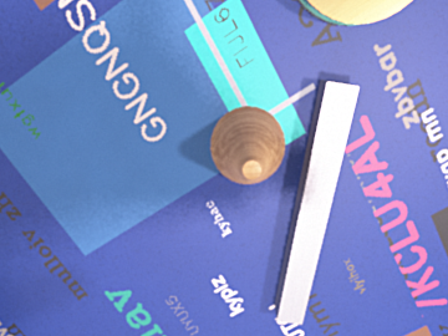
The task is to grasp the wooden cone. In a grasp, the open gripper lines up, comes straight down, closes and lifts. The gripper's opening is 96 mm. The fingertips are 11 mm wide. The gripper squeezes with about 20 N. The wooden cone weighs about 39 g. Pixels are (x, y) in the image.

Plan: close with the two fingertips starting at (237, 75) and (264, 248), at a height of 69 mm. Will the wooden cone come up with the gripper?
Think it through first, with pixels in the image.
Way in: clear.
The fingers overlap it by 6 mm from their tips.
Width at the pads: 13 mm
Once gripped, the pads press on it about 15° from head-on.
Weight: about 39 g
Center of mass: (248, 152), 0 mm horizontally from the middle of where it's gripped
The pads can hold that.
Answer: Yes
